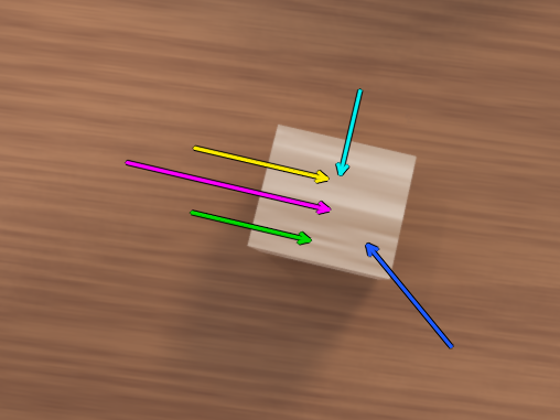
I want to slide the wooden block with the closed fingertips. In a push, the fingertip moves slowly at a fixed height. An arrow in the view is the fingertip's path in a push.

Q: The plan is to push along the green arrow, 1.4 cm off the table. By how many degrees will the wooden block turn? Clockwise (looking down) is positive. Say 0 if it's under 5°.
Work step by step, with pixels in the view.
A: The push goes from (192, 212) to (308, 240).
In the view, it goes mostly right.
The center of mass is at (332, 207).
The push's line passes below the center of mass.
Pushing right, below the center of mass, turns it counterclockwise.
Answer: -28
